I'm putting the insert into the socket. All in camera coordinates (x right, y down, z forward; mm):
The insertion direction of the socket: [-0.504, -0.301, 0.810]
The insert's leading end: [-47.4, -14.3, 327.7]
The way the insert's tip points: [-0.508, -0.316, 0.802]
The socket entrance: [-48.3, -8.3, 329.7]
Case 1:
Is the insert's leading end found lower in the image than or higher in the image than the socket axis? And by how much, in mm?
Higher, 6.3 mm

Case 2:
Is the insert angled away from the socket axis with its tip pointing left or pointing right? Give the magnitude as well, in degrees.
Left, 0.3°

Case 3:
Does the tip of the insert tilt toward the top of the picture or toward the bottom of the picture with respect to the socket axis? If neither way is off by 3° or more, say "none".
none

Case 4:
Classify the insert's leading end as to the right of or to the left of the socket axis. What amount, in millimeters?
Right, 0.8 mm
